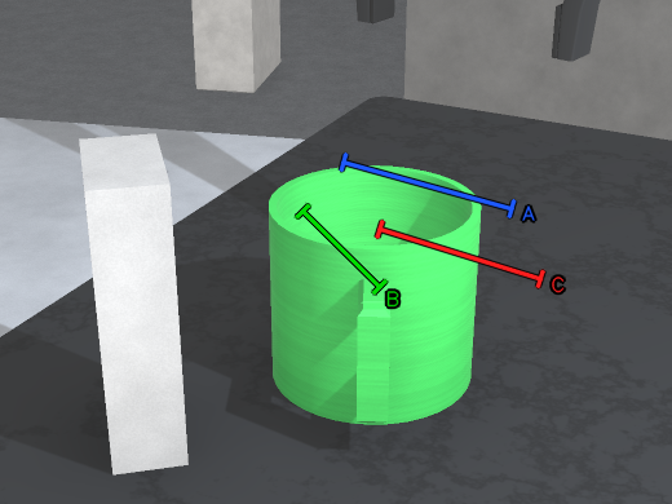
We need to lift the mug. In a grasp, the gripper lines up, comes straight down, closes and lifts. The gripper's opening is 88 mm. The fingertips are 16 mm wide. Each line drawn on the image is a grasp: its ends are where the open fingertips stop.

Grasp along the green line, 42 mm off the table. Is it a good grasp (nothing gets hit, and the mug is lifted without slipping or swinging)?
Yes
